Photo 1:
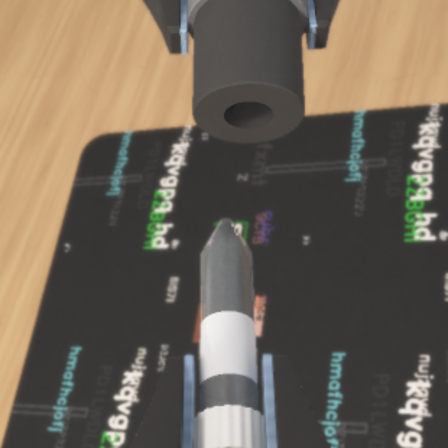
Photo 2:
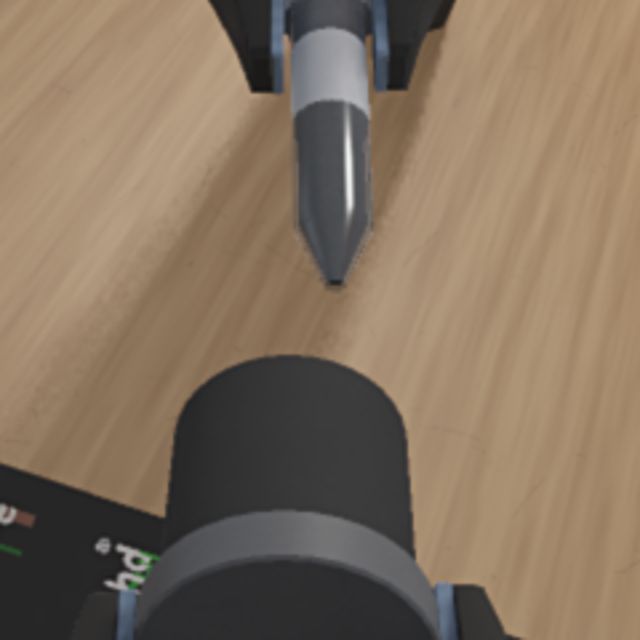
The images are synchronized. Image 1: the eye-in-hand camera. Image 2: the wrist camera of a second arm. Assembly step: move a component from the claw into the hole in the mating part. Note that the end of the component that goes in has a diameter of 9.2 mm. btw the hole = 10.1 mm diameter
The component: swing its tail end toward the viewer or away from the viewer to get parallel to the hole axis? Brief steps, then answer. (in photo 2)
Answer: Tip at (334, 285)
30 mm back along its center line: (329, 90)
If it were straight, that would be at (332, 147)
The difference has a component of 62.1 px toward the viewer
At about 7.19 px/mm, that's 62.1 / 7.19 = 8.6 mm
Its tail end leans asin(8.6 / 30) = 17° that way, so its tip points away from the viewer
Final answer: away
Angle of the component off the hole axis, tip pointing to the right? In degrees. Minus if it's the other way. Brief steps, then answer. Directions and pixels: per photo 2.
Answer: Tip at (334, 285)
30 mm back along its center line: (329, 90)
If it were straight, that would be at (332, 147)
The difference has a component of 3.6 px to the left
At about 8.14 px/mm, that's 3.6 / 8.14 = 0.4 mm
Its tail end leans asin(0.4 / 30) = 1° that way, so its tip points to the right
Final answer: 1
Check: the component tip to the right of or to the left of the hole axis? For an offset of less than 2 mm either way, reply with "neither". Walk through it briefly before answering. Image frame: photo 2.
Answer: Tip at (334, 285), hole at (290, 444)
Gap along the axis ≈ 24.4 mm
Pushed straight in, it lands at (337, 431)
Its miss has a component of 47.0 px to the right
Scale that way ≈ 10.3 px/mm
Offset = 47.0 / 10.3 = 4.6 mm
Final answer: right
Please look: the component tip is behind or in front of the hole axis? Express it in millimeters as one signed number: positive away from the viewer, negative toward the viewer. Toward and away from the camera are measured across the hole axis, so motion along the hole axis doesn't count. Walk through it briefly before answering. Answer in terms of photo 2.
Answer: Photo 2: tip at (334, 285), hole at (290, 444)
Photo 1: tip at (226, 222), hole at (248, 115)
Let g be the gap along the axis, d the offset away from photo 2's camera, and s the offset to the right in photo 2
s ≈ 4.6 mm
In photo 2 it looks 17.4 mm out along the axis: 0.66 g - 0.75 d + 0.02 s = 17.4
In photo 1 it looks 19.7 mm out along the axis: 0.85 g + 0.53 d - 0.01 s = 19.7
Solving: g = 24.3 mm, d = -1.7 mm
Final answer: -1.7
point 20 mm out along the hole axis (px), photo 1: (249, 204)
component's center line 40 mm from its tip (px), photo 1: (229, 412)
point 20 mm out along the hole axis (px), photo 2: (292, 321)
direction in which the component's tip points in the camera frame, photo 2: [-0.01, 0.82, -0.58]
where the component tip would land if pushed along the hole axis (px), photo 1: (225, 111)
